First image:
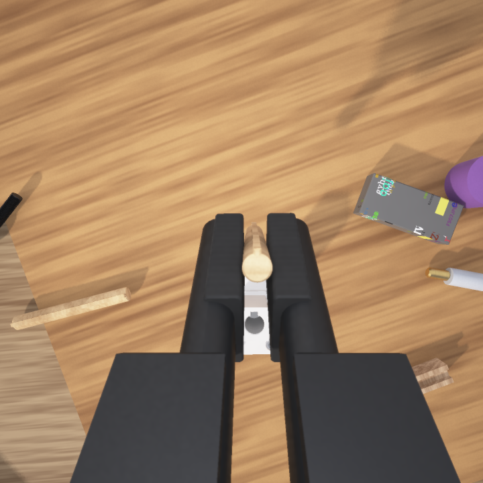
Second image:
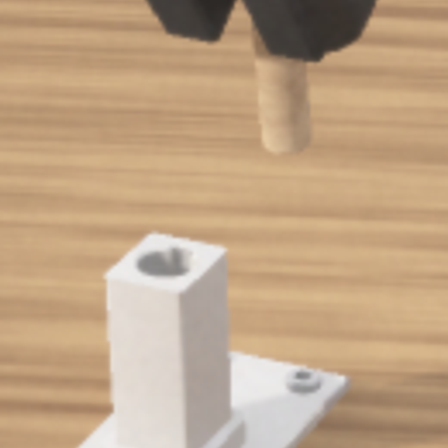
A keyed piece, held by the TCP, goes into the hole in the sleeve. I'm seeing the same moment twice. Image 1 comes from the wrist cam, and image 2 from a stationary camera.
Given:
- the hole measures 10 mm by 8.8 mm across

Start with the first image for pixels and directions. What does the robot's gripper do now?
Tilt the keyed piece's tail end 7° up in the image, pivoting on its leading end. Shift the keyed piece 40.3 mm down in the image. Then push it straight in.
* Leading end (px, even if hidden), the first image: (253,233)
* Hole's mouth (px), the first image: (254,324)
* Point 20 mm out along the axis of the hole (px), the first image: (255,338)
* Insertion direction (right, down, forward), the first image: [0.03, -0.04, 1.00]
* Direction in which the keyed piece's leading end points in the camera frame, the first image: [0.02, -0.16, 0.99]
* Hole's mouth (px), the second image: (166,262)
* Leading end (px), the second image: (287,143)
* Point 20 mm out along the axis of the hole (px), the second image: (160,138)
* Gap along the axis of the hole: 1.5 mm
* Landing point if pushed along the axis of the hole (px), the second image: (288,151)
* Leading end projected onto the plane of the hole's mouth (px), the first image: (253,233)
